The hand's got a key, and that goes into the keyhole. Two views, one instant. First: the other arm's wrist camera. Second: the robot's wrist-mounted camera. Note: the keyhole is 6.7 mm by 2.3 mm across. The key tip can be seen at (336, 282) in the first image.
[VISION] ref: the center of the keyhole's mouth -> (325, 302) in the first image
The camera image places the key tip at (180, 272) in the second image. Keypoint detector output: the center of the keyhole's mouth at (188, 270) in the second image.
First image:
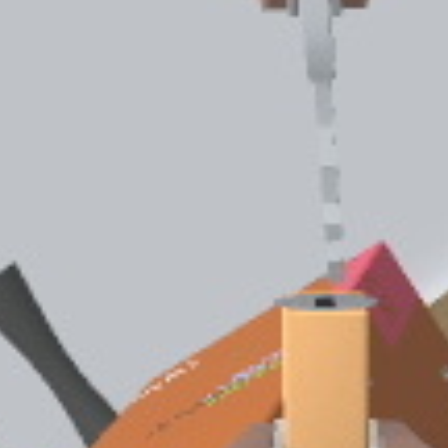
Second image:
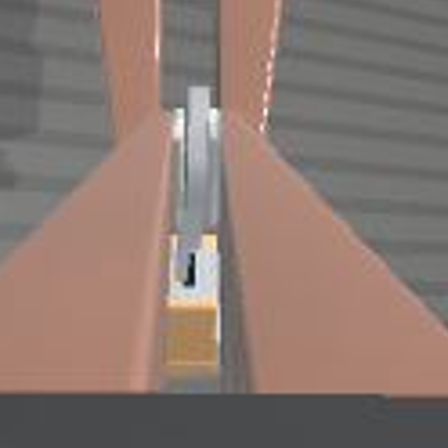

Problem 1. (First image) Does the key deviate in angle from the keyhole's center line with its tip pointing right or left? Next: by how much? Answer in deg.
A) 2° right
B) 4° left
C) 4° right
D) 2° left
C

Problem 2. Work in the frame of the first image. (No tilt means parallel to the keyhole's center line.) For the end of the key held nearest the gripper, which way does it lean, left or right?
left

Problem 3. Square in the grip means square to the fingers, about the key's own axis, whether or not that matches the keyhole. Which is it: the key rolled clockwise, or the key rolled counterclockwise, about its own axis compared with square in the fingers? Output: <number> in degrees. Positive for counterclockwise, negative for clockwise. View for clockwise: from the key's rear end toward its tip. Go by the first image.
0

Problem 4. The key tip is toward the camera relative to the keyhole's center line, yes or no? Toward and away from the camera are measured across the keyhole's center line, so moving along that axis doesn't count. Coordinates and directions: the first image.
no

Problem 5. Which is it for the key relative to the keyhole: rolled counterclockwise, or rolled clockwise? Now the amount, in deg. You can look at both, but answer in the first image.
1° clockwise

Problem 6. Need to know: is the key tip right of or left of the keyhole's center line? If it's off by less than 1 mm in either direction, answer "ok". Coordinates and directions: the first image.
right
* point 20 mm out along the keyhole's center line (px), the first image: (323, 129)
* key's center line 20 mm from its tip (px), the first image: (324, 111)
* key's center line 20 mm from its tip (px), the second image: (187, 215)
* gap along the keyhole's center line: 2 mm
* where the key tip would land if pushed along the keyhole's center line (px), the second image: (180, 277)
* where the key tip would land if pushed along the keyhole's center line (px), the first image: (337, 299)
